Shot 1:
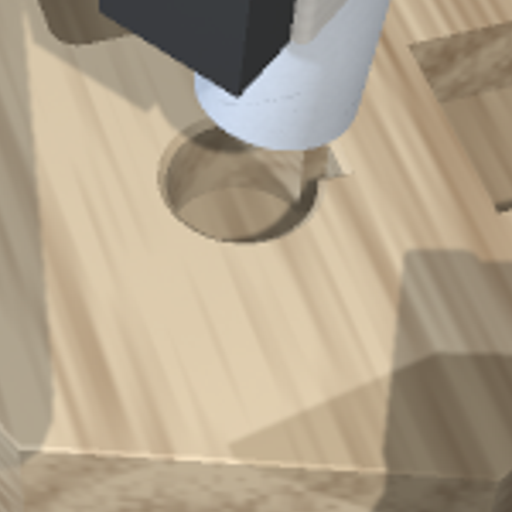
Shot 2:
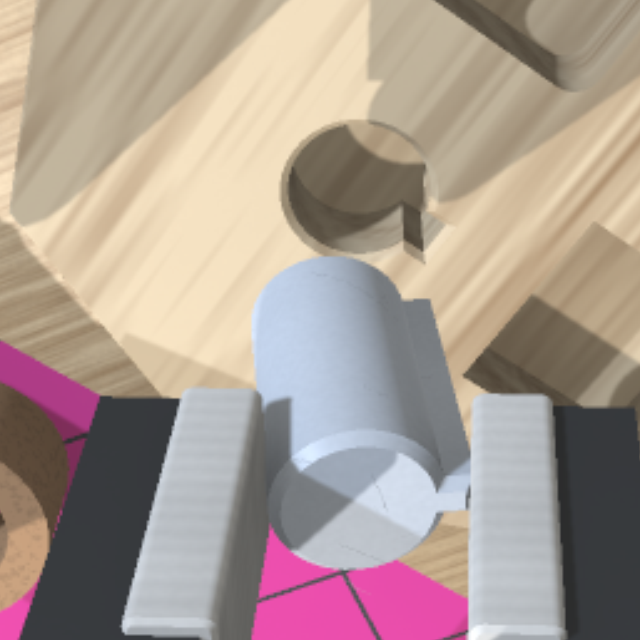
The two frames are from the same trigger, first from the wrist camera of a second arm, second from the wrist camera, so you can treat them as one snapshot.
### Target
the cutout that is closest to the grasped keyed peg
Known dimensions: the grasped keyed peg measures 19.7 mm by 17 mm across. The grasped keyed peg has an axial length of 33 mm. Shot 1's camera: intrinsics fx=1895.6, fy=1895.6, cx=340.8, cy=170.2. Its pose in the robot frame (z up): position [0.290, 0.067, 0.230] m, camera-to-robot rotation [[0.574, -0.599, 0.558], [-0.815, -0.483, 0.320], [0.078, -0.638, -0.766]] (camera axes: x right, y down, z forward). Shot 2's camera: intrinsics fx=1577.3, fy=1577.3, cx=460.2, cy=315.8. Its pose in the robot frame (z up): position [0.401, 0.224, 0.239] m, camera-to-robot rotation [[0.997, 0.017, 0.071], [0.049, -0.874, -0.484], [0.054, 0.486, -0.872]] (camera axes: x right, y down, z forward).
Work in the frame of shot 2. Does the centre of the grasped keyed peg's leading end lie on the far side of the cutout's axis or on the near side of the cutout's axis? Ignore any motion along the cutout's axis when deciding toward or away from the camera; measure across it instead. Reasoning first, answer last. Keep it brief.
Shot 2: leading end at (327, 316), cutout at (359, 193)
Shot 1: leading end at (275, 96), cutout at (242, 176)
Let g be the gap along the axis, d the offset away from shot 2's camera, and s the offset to the right in shot 2
s ≈ -3.3 mm
In shot 2 it looks 13.6 mm out along the axis: 0.42 g + 0.91 d + 0.02 s = 13.6
In shot 1 it looks 8.3 mm out along the axis: 0.64 g - 0.44 d + 0.63 s = 8.3
Solving: g = 20.1 mm, d = 5.7 mm
Final answer: far side
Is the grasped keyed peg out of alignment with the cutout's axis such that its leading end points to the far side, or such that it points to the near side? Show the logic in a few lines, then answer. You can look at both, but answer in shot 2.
If it were straight, the grasped keyed peg would be seen about 29° from end-on
It's seen about 34° from end-on
Its rear end leans 34 - 29 = 5° to the far side, so its leading end points to the near side
Final answer: near side
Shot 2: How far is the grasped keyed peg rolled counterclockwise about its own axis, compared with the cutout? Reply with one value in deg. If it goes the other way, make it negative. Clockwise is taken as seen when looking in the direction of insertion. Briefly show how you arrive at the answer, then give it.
Across its leading end, its midline runs from (248, 321) to (405, 311)
Matched to the cutout, that would run from (261, 281) to (391, 349)
So it's rolled about 36° counterclockwise
Final answer: 36
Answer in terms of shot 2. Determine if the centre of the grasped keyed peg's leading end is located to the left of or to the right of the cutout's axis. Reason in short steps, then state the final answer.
Leading end at (327, 316), cutout at (359, 193)
Gap along the axis ≈ 20.3 mm
Pushed straight in, it lands at (331, 235)
Its miss has a component of 27.3 px left
Scale that way ≈ 8.28 px/mm
Offset = 27.3 / 8.28 = 3.3 mm
Final answer: left
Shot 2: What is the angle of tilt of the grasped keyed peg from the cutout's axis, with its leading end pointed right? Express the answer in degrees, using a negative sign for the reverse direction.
-6
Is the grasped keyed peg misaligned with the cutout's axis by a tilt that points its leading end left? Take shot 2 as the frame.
yes
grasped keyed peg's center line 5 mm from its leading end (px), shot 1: (283, 62)
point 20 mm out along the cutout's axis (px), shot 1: (249, 54)
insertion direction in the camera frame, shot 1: [-0.08, 0.64, 0.77]
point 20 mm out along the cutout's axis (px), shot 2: (358, 269)
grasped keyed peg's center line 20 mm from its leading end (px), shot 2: (345, 425)
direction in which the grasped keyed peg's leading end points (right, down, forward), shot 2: [-0.16, -0.55, 0.82]
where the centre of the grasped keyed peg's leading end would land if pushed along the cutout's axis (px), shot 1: (265, 219)
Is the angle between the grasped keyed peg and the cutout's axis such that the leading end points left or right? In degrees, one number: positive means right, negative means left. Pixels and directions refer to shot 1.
-7
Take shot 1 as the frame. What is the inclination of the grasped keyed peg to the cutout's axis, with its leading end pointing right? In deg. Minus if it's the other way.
-7
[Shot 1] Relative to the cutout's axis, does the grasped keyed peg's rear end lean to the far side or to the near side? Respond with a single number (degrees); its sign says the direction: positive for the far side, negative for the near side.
3
